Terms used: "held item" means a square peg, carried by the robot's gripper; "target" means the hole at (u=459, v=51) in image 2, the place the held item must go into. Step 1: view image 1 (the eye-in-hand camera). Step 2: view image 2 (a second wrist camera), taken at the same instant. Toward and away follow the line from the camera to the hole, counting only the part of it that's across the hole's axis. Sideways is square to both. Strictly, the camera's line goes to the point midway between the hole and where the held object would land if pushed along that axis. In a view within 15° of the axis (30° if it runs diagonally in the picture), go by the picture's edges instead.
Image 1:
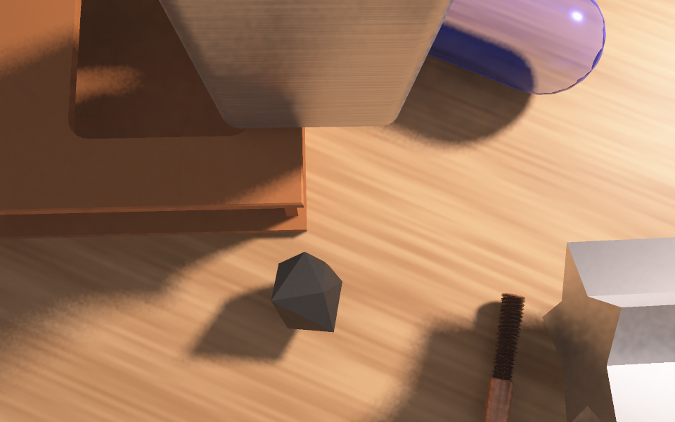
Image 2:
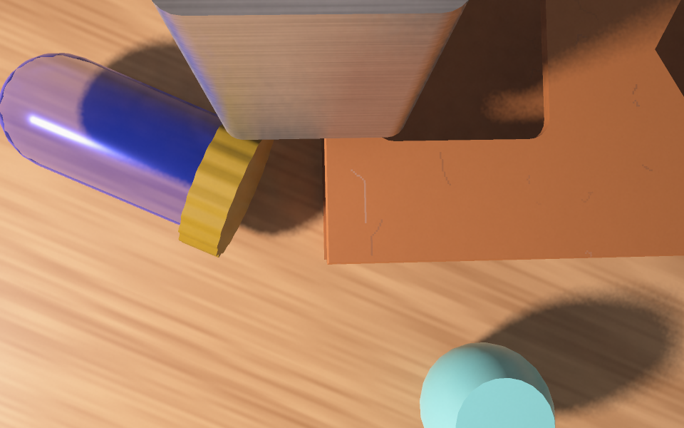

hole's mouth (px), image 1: x=162, y=51
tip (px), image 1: x=309, y=40
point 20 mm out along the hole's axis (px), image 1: x=135, y=2
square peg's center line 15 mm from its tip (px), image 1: x=308, y=9
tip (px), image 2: x=313, y=50
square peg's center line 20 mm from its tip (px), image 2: x=312, y=8
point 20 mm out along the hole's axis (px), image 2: x=484, y=19
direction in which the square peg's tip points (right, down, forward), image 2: [-0.04, 0.12, 0.99]
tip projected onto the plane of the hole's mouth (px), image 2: x=313, y=54
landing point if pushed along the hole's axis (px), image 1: x=309, y=47
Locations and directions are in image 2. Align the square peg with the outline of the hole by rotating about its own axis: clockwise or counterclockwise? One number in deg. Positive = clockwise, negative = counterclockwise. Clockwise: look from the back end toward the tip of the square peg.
0
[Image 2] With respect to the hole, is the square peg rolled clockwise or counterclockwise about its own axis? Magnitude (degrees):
0°
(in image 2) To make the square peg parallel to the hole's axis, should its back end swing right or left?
right
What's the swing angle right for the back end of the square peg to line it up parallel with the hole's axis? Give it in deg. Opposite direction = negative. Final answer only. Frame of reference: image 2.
2
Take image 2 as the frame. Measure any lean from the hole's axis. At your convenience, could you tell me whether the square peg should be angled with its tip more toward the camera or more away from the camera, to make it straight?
Away
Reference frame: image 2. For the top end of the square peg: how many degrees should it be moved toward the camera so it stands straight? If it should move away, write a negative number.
+4°
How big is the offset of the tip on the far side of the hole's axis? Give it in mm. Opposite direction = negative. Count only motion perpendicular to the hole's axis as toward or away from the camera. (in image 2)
-13
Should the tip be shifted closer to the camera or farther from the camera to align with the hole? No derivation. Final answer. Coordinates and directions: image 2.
farther
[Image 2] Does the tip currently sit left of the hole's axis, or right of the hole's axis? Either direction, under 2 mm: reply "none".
left
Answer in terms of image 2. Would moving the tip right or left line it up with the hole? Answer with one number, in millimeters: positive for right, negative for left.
29
